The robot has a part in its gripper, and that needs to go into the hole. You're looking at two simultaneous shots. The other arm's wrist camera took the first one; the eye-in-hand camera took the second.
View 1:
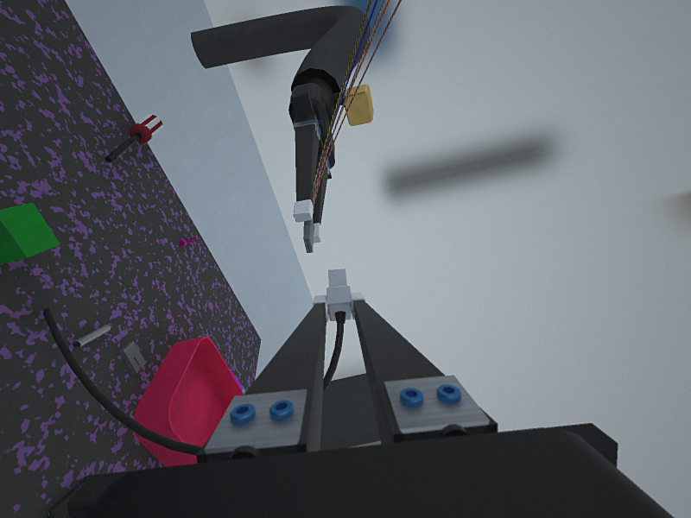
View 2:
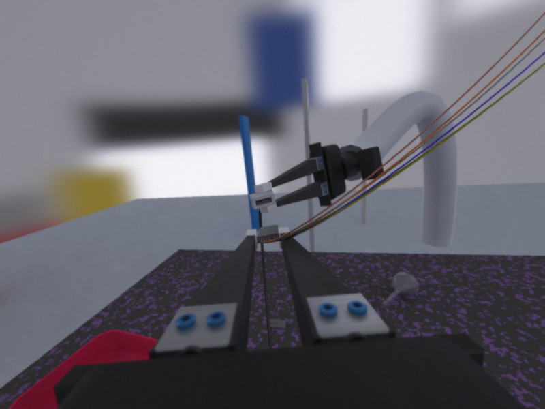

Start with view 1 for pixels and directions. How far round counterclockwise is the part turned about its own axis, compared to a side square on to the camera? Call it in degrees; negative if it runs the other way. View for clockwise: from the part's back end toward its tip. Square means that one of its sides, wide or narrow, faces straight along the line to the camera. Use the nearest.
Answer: -12
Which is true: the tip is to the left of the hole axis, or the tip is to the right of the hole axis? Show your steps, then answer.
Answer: Tip at (308, 245), hole at (337, 278)
Gap along the axis ≈ 29.3 mm
Pushed straight in, it lands at (308, 282)
Its miss has a component of 28.9 px left
Scale that way ≈ 1.58 px/mm
Offset = 28.9 / 1.58 = 18.3 mm
Answer: left
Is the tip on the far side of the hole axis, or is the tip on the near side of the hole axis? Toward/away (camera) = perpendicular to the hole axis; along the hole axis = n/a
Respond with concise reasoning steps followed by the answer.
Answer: Tip at (308, 245), hole at (337, 278)
Gap along the axis ≈ 29.3 mm
Pushed straight in, it lands at (308, 282)
Its miss has a component of 2.7 px to the far side
Scale that way ≈ 0.79 px/mm
Offset = 2.7 / 0.79 = 3.4 mm
Answer: far side
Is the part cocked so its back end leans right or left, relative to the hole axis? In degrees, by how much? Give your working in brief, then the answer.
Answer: Tip at (308, 245)
20 mm back along its center line: (309, 226)
If it were straight, that would be at (307, 223)
The difference has a component of 1.2 px right
At about 1.37 px/mm, that's 1.2 / 1.37 = 0.9 mm
Its back end leans asin(0.9 / 20) = 3° that way, so its tip points left
Answer: right, 3°
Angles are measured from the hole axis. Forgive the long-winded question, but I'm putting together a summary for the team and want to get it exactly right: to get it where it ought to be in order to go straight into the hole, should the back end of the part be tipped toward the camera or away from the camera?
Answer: Toward
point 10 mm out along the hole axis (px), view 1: (336, 264)
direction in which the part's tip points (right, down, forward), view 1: [0.05, 0.73, -0.68]
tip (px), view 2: (269, 228)
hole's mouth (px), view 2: (263, 201)
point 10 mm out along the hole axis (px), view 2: (264, 203)
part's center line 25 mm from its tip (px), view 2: (268, 237)
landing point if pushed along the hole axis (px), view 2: (265, 220)
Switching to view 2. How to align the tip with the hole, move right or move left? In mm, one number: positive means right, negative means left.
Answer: -1.8
